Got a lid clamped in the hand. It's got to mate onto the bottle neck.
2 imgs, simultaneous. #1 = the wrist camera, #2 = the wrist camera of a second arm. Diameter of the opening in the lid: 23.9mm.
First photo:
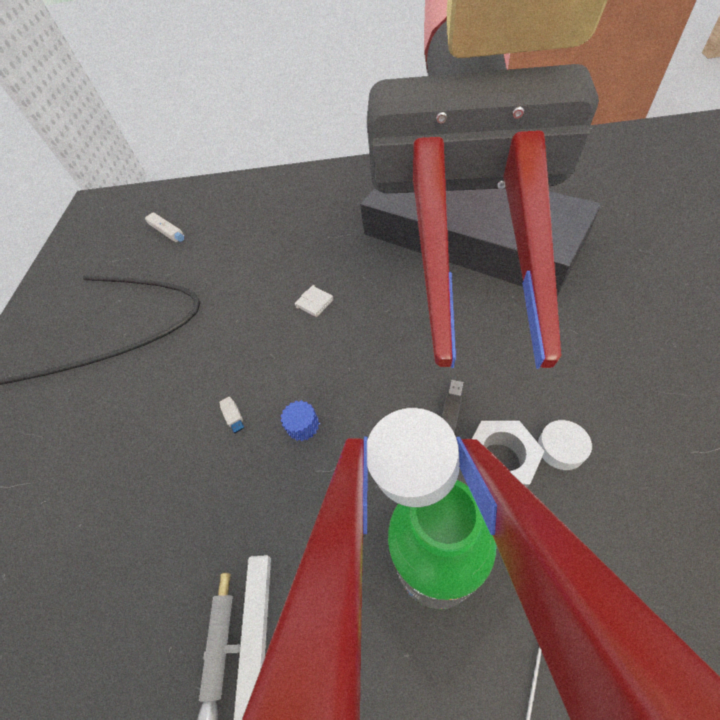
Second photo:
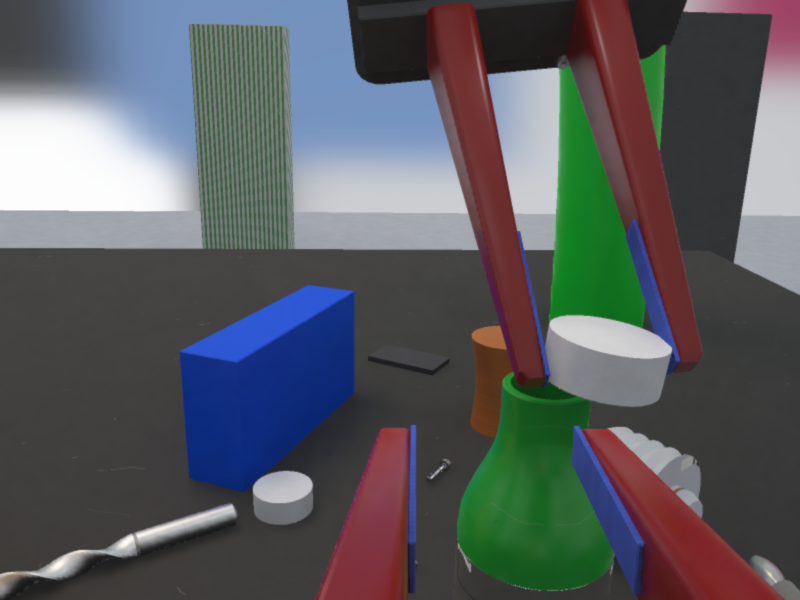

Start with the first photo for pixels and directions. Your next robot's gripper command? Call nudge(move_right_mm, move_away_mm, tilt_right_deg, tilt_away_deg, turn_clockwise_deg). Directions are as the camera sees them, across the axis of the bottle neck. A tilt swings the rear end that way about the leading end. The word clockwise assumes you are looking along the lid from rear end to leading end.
nudge(10.4, -12.6, 6, 1, 0)
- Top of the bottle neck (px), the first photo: (446, 512)
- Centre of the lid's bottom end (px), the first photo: (415, 462)
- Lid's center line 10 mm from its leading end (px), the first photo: (411, 451)
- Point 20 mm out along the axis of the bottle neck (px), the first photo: (449, 494)
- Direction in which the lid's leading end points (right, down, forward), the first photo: [0.24, 0.54, 0.81]
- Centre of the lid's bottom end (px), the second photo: (599, 381)
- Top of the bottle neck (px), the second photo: (546, 384)
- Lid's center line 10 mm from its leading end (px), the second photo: (608, 341)
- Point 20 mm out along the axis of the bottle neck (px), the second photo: (553, 310)
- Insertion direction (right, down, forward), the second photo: [-0.02, 0.96, 0.28]
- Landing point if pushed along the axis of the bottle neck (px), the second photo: (596, 408)
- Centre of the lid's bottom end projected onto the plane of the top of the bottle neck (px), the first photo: (415, 470)
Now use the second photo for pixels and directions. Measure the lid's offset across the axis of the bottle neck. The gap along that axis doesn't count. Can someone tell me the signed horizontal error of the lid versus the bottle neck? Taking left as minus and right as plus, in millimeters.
+12 mm
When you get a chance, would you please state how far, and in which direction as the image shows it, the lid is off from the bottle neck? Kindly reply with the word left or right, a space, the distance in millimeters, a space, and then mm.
right 12 mm
